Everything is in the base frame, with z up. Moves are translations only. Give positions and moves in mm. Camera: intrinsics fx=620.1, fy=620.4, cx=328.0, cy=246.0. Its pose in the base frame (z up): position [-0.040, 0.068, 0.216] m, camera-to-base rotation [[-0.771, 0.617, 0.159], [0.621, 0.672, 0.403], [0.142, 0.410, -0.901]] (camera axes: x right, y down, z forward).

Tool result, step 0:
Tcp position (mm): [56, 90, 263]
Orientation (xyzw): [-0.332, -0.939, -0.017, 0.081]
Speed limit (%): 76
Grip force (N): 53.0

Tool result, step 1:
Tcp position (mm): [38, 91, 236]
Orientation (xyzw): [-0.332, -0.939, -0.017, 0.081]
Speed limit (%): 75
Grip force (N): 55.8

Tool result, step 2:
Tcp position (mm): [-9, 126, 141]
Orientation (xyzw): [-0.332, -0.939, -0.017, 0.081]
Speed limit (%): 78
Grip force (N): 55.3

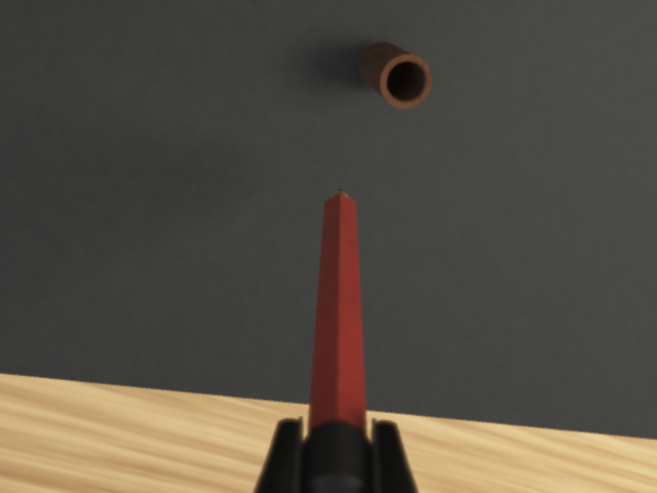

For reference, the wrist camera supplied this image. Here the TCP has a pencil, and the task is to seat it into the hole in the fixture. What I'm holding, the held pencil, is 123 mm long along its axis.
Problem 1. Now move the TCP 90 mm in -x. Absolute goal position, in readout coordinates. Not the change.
[-99, 126, 141]

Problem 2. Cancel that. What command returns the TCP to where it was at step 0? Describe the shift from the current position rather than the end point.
[65, -36, 122]

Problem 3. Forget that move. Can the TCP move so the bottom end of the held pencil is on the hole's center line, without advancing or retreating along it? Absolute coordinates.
[-45, 113, 141]
